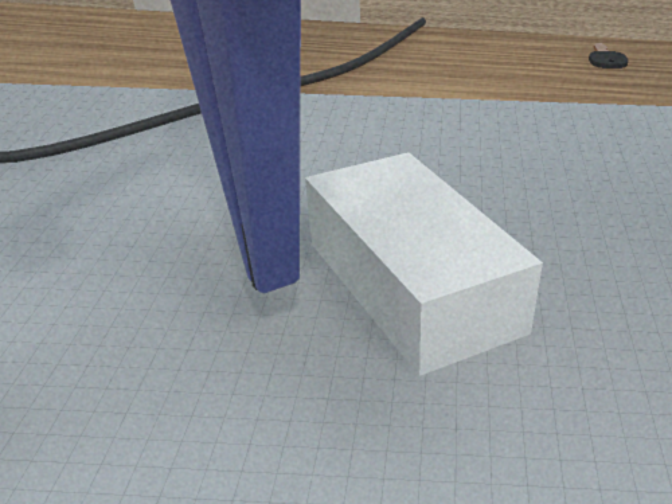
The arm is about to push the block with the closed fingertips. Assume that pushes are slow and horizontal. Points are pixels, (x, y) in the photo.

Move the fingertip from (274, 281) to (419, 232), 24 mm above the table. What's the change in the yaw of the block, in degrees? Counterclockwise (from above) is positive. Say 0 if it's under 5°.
0
